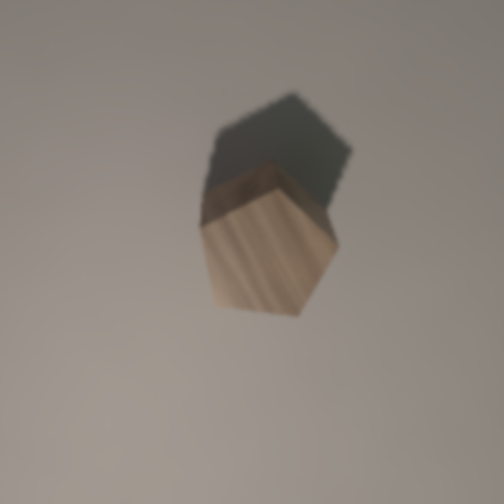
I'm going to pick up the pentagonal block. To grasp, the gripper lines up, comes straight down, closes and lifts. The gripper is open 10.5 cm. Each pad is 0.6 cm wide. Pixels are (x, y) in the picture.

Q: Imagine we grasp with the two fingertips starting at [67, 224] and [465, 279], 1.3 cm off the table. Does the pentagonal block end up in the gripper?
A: Yes.
